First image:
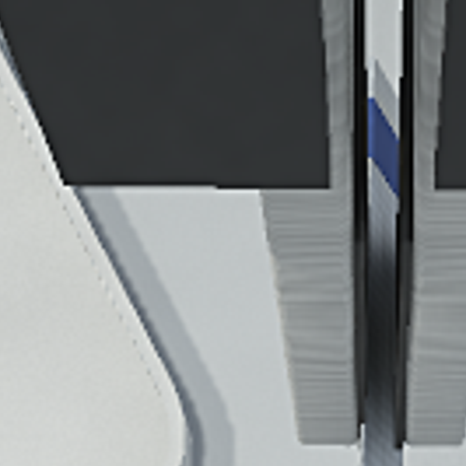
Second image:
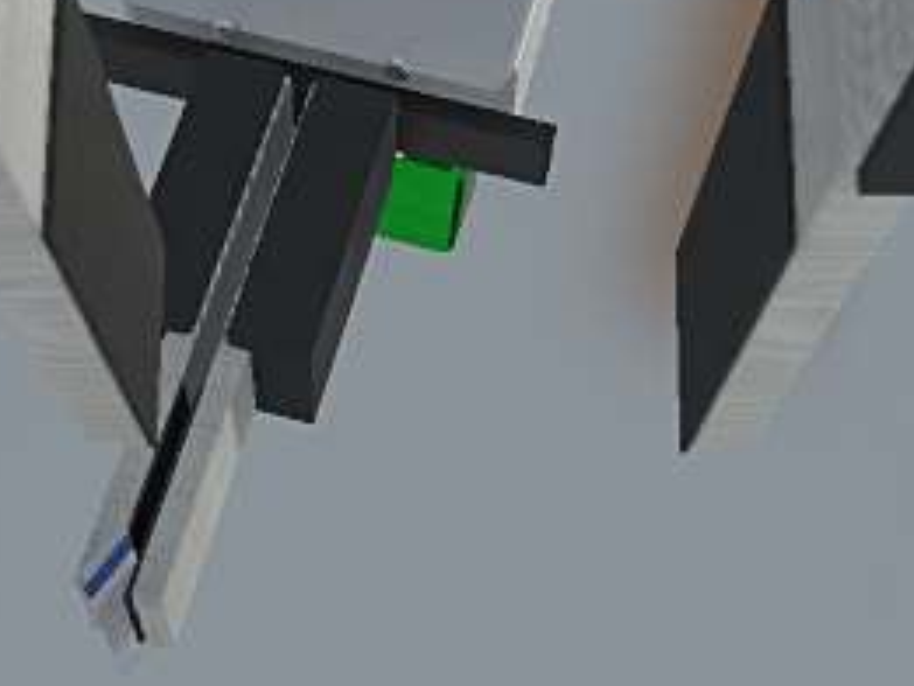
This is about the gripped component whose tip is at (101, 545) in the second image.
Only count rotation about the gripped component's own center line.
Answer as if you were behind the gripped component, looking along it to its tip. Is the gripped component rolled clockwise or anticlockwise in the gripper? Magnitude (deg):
18.4° anticlockwise

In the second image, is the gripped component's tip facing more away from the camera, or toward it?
Toward

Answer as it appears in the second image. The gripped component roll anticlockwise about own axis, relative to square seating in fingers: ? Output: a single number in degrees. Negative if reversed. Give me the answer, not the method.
-18.4
